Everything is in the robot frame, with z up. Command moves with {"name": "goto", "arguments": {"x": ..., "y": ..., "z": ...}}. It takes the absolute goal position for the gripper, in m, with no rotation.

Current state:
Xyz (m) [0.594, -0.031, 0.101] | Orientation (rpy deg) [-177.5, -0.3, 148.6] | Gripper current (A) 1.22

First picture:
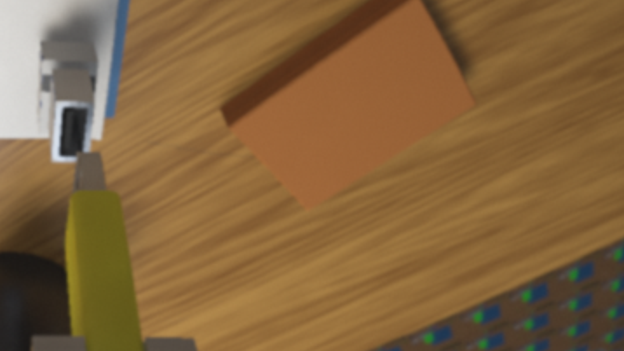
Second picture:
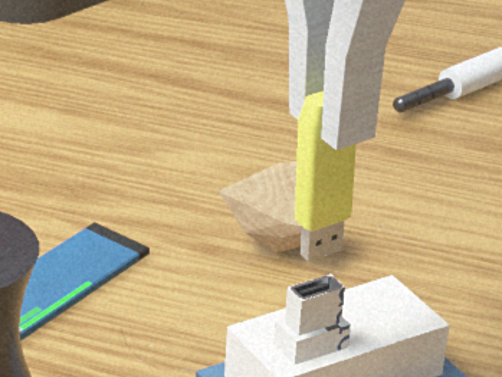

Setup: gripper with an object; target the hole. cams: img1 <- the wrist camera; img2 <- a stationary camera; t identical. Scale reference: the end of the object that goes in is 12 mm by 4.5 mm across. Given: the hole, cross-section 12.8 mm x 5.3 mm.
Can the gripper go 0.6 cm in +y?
{"name": "goto", "arguments": {"x": 0.594, "y": -0.025, "z": 0.101}}
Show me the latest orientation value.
[-177.5, -0.3, 148.6]
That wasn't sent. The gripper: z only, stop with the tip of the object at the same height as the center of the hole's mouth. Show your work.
Now at [0.594, -0.031, 0.101]
Move by [0.000, 0.000, -0.013]
x: 0.594 + 0.000 = 0.594
y: -0.031 + 0.000 = -0.031
z: 0.101 - 0.013 = 0.088
Answer: {"name": "goto", "arguments": {"x": 0.594, "y": -0.031, "z": 0.088}}
